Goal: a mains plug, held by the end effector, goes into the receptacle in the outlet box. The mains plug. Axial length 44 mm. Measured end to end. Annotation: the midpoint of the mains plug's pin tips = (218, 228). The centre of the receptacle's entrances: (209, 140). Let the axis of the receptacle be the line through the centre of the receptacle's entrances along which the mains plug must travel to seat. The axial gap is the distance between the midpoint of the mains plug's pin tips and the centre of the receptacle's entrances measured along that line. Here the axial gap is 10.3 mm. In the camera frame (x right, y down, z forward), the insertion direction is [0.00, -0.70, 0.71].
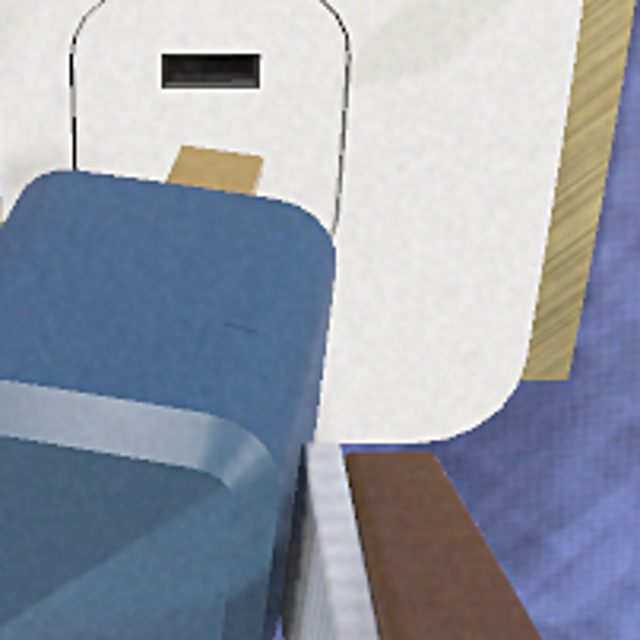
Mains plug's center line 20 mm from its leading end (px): (164, 373)

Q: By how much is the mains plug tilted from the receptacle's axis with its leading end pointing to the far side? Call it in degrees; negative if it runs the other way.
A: 3

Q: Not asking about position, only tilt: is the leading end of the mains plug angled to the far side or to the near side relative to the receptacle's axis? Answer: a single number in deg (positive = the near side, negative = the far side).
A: -3

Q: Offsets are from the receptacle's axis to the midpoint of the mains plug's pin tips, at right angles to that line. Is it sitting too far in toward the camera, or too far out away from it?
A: Too far out away from it
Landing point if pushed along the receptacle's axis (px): (208, 164)
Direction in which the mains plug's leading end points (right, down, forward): [0.26, -0.67, 0.69]

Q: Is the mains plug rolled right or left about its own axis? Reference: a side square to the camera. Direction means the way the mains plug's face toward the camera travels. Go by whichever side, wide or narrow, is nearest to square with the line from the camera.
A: Left

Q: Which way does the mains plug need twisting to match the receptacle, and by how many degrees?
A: Counterclockwise, 2°

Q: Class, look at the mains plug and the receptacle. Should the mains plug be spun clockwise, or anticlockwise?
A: anticlockwise

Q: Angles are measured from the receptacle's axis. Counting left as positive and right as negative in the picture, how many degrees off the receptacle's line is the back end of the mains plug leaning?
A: 15°

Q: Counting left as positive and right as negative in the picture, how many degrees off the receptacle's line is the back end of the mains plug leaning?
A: 15°
